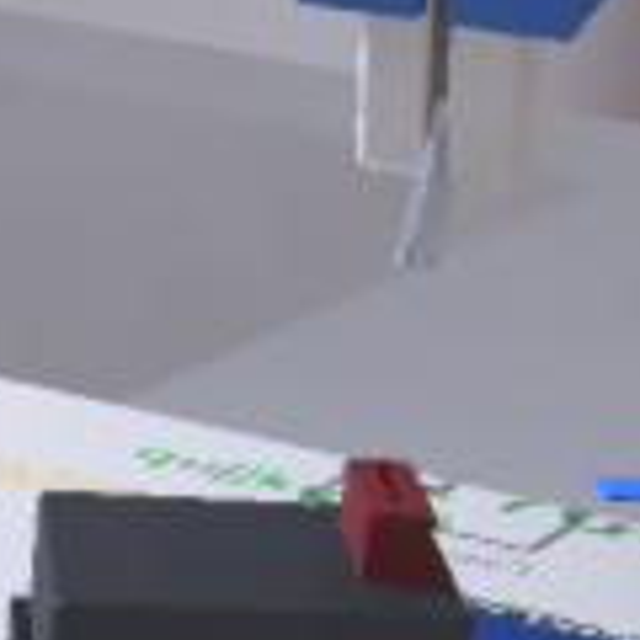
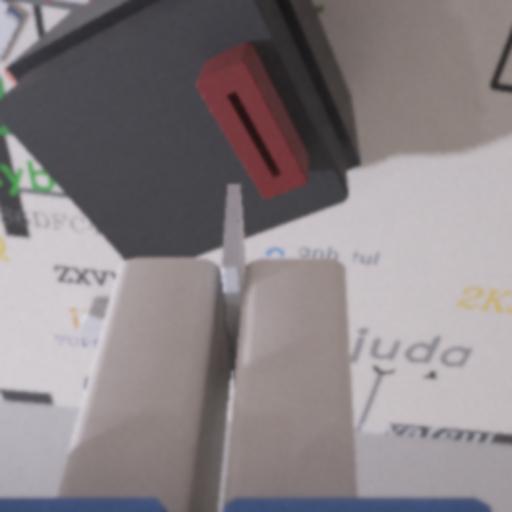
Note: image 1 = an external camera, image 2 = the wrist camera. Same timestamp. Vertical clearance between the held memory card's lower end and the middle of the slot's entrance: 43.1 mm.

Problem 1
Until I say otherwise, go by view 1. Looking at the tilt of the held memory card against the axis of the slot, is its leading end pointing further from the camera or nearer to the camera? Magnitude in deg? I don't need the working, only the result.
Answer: 11 deg nearer

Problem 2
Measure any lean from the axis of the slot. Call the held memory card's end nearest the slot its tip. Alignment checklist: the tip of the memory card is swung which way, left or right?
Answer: left

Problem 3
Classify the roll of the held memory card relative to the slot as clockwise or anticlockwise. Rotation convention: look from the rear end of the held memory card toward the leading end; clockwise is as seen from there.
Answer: Clockwise

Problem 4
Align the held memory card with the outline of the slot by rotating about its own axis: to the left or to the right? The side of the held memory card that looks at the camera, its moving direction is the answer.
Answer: Right

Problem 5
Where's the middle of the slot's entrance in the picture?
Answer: (390,485)

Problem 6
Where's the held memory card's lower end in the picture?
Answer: (413,268)

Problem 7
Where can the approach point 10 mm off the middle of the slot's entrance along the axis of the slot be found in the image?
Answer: (395,435)

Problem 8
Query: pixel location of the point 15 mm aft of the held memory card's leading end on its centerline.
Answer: (434,192)

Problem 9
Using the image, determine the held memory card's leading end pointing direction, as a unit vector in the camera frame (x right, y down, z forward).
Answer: [-0.26, 0.96, 0.05]

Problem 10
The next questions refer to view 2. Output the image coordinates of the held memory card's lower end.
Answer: (239,245)

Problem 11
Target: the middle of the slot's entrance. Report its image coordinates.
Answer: (255,137)

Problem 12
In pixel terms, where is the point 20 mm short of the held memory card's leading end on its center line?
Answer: (238,300)

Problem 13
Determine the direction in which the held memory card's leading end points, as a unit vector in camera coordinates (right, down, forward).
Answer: [-0.11, -0.47, 0.88]

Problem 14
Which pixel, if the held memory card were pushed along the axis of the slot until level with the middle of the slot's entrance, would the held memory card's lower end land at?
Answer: (256,137)

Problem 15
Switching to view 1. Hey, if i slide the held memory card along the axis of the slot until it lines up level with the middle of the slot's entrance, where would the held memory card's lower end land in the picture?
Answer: (391,485)
